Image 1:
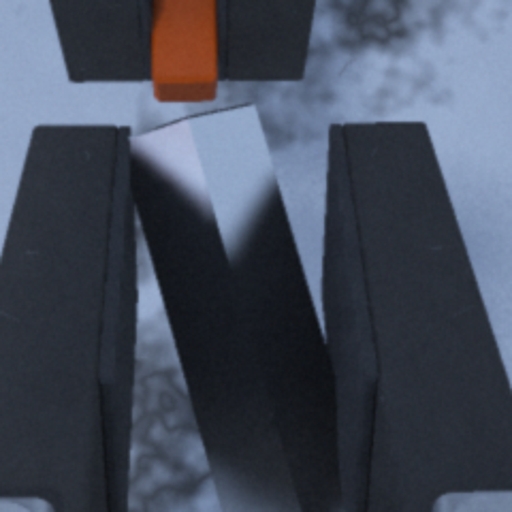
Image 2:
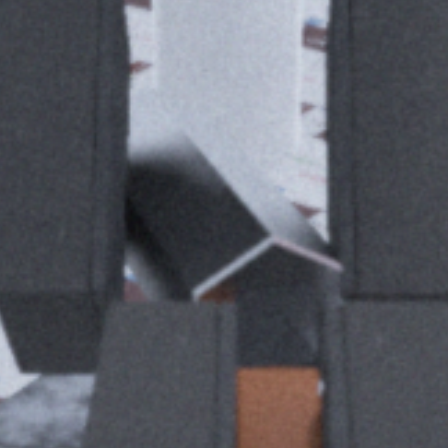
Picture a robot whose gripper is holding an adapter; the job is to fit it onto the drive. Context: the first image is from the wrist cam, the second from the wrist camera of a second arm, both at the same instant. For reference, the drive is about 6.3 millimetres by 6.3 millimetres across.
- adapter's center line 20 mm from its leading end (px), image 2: x=212, y=242
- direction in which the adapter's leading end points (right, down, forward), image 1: [-0.28, -0.95, 0.15]

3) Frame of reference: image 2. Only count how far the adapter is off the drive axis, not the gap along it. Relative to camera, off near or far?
Near
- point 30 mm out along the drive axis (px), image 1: x=186, y=399
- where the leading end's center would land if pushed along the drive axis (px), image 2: x=277, y=363
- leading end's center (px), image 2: x=276, y=327
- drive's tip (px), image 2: x=277, y=397
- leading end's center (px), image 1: x=185, y=126
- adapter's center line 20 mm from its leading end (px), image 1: x=244, y=330
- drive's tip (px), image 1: x=185, y=92

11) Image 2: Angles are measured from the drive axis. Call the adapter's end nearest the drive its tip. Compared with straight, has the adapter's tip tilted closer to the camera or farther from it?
Closer to the camera.
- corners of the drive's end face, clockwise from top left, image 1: x=157, y=82, x=212, y=82, x=212, y=101, x=159, y=102
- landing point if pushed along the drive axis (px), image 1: x=185, y=80

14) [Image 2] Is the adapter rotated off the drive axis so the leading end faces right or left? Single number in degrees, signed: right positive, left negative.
+16

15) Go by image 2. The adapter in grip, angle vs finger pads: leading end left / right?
right
